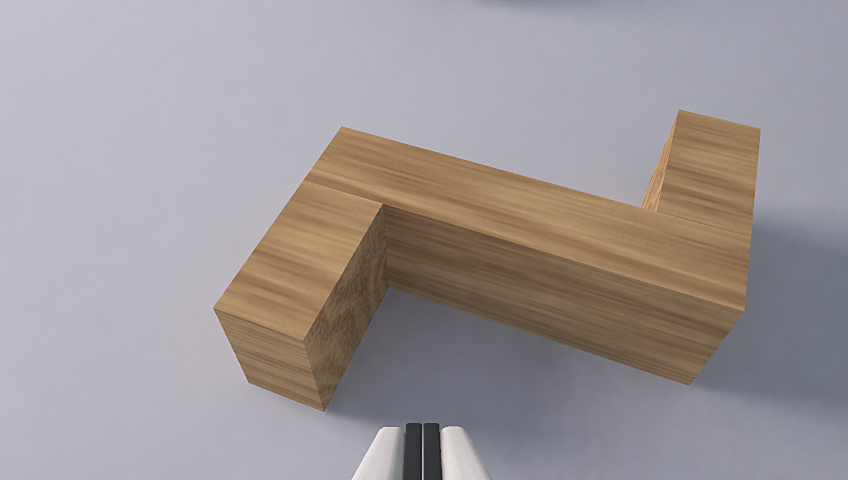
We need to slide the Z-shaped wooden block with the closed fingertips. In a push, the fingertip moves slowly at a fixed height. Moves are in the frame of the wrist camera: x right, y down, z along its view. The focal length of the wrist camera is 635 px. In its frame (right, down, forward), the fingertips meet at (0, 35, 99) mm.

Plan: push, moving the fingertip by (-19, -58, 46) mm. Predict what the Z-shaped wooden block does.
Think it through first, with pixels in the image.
The push goes from (422, 460) to (339, 137).
In the image, it goes mostly up.
The center of mass is at (510, 252). Projected to the push's height, it's at (514, 233).
The push's line passes left of the center of mass.
Pushing up, left of the center of mass, turns it clockwise.
Answer: It slides, and turns clockwise by about 35° (seen from above).

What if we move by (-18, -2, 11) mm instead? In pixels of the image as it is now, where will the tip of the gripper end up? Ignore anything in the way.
(320, 427)

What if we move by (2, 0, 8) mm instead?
(431, 443)
